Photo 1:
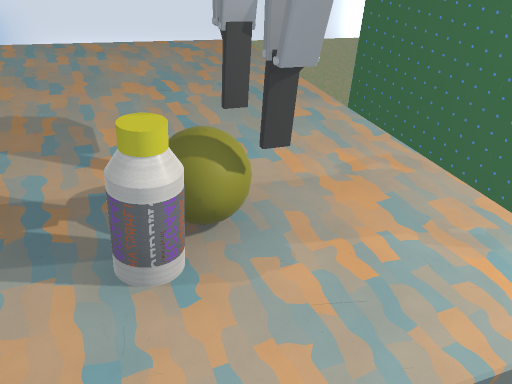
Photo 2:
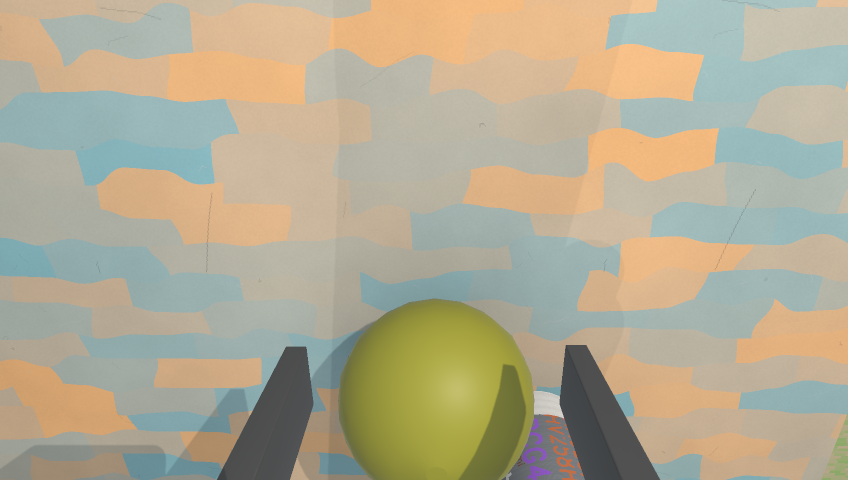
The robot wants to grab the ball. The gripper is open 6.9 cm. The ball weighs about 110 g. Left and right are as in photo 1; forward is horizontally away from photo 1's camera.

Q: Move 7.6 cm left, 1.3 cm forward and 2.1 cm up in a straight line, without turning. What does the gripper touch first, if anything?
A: Nothing
